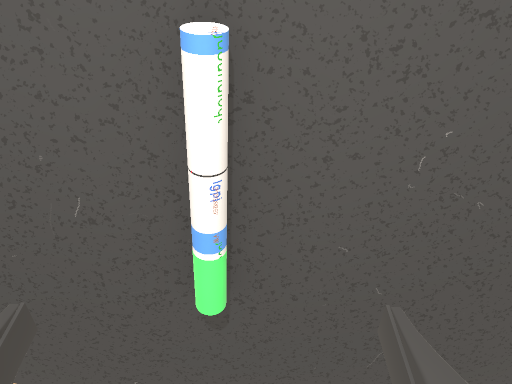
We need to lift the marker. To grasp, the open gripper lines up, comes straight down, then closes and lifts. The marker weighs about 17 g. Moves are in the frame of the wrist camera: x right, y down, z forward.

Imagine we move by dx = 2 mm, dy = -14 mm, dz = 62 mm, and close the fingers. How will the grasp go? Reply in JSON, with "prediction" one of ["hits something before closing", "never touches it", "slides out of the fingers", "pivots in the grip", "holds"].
{"prediction": "never touches it"}
